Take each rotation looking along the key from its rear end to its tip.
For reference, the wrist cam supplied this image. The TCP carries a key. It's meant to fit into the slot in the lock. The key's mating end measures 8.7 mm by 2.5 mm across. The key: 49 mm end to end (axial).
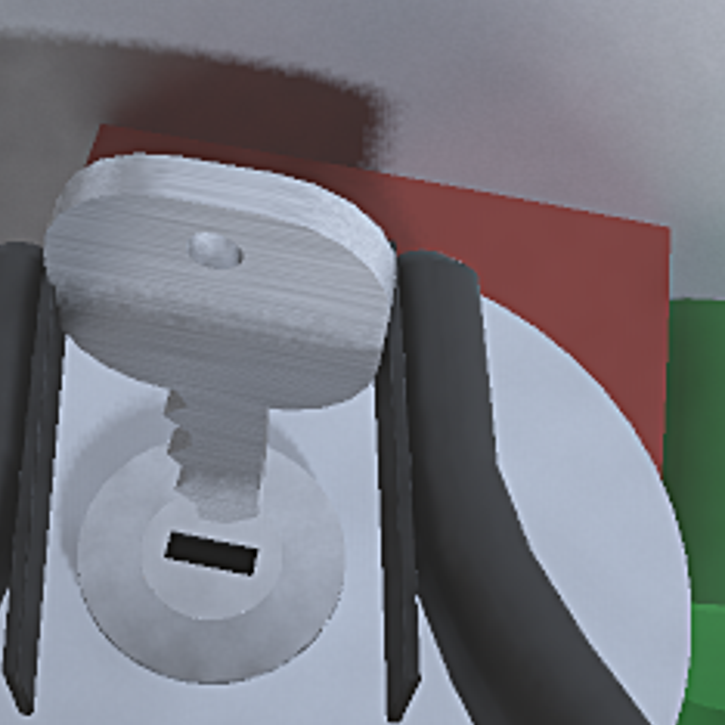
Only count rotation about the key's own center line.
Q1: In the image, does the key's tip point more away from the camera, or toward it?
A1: away
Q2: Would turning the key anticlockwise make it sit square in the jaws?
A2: yes
